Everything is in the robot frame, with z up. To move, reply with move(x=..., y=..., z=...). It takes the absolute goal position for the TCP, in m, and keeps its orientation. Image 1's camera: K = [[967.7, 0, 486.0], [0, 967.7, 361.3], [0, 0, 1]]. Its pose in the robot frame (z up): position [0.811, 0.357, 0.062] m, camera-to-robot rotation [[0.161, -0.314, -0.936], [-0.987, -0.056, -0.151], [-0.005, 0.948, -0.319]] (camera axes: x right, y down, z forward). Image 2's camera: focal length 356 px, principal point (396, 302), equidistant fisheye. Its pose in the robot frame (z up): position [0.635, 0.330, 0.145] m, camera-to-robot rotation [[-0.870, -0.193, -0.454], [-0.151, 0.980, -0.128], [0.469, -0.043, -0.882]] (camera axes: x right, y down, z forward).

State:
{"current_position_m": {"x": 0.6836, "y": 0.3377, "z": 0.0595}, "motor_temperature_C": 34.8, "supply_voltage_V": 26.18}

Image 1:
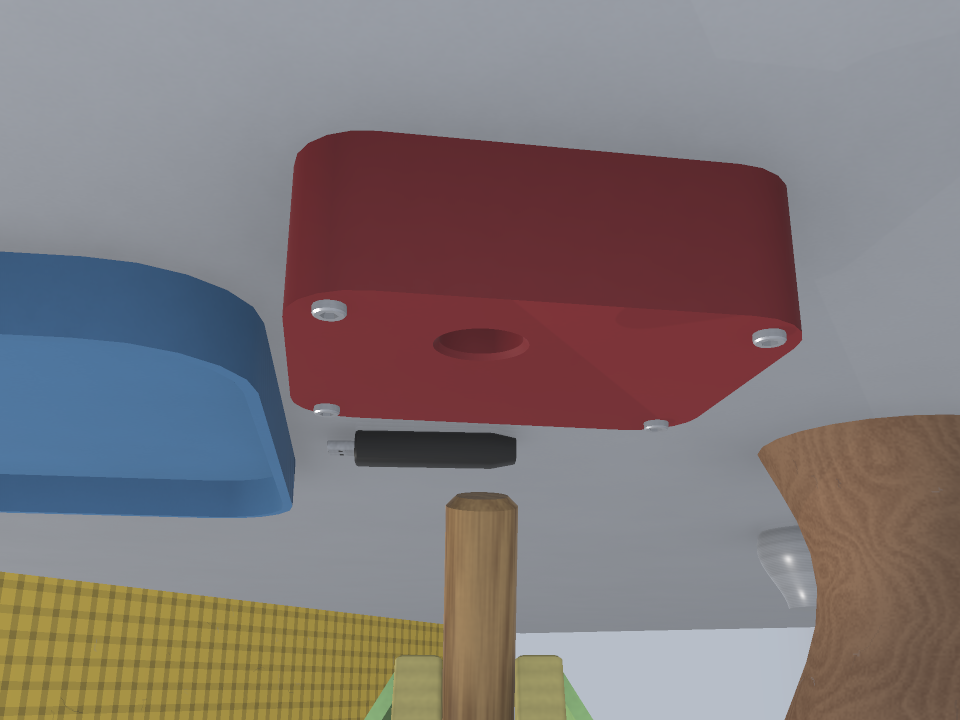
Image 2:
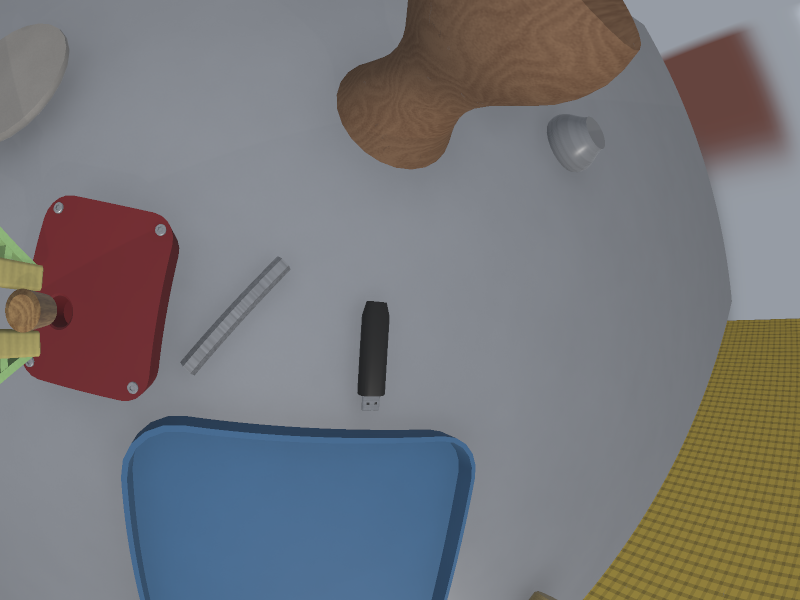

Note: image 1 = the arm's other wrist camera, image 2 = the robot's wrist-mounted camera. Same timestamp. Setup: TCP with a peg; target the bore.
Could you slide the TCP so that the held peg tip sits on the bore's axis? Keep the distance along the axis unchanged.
move(x=0.6873, y=0.3385, z=0.0595)
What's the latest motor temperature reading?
34.8 C
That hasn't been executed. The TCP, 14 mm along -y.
move(x=0.6836, y=0.3237, z=0.0595)
